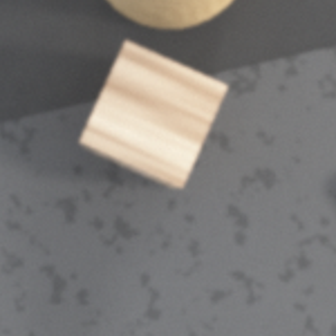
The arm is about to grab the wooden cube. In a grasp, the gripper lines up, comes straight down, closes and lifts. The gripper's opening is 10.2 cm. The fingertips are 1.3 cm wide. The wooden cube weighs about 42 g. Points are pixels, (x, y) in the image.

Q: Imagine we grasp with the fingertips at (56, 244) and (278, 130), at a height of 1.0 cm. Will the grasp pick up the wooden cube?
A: No
